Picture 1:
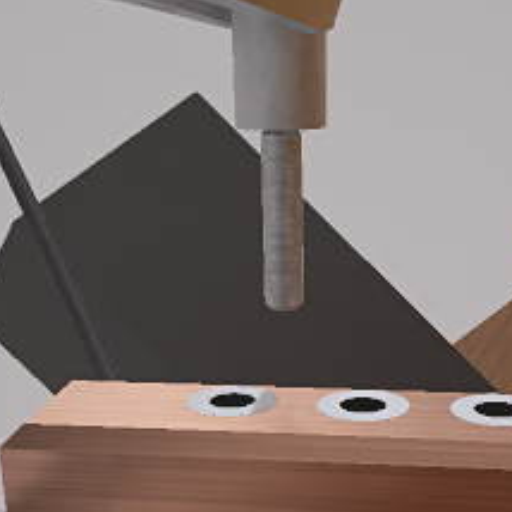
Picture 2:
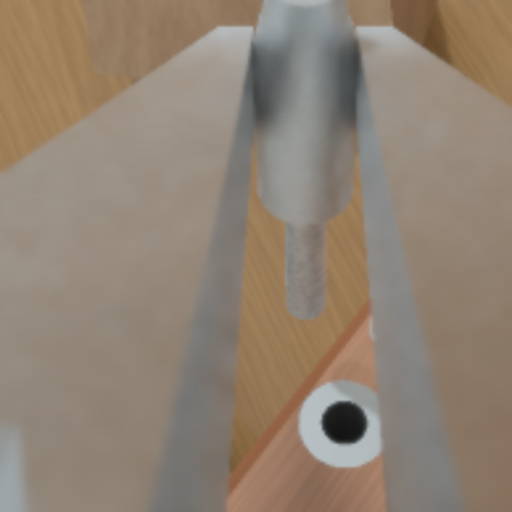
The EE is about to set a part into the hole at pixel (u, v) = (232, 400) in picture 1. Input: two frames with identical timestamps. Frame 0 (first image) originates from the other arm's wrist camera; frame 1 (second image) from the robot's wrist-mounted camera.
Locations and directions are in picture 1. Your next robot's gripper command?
Move the part 6 mm left and 7 mm toward the camera. Then slide it straight in.
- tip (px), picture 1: [284, 307]
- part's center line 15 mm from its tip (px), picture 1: [281, 158]
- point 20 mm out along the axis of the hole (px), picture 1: [224, 196]
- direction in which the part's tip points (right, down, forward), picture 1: [0.01, 0.95, 0.33]
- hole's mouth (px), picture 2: [344, 422]
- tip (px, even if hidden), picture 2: [305, 306]
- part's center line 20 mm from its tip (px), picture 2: [305, 171]
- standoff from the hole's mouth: 8 mm
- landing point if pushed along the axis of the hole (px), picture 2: [305, 351]
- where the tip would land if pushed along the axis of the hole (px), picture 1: [286, 378]

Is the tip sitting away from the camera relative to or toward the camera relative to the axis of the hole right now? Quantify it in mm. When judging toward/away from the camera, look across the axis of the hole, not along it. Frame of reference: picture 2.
away, 8 mm
